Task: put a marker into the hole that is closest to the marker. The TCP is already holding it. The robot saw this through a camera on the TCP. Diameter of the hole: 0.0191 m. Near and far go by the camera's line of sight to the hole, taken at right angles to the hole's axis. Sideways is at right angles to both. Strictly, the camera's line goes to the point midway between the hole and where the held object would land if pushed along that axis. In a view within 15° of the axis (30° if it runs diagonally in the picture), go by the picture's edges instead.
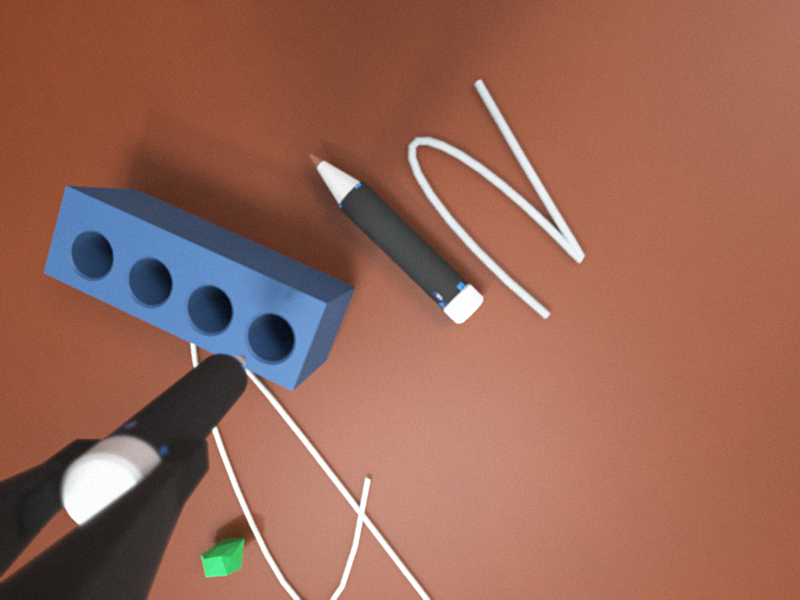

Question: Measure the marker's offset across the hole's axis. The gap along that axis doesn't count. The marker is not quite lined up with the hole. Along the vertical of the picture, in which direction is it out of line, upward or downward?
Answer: Downward
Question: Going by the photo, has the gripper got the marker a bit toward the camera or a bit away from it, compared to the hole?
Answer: A bit away from the camera, 1.5 mm.
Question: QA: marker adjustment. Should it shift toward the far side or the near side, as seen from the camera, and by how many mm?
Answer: Near side, 1.5 mm
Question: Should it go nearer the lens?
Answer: Yes
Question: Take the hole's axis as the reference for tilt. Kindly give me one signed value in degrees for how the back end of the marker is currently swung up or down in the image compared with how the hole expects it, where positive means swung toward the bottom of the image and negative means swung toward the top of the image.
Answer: +5°
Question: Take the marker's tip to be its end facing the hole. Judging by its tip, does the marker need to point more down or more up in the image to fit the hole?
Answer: down
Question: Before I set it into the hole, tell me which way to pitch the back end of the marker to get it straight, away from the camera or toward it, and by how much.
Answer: Away from the camera by 9°
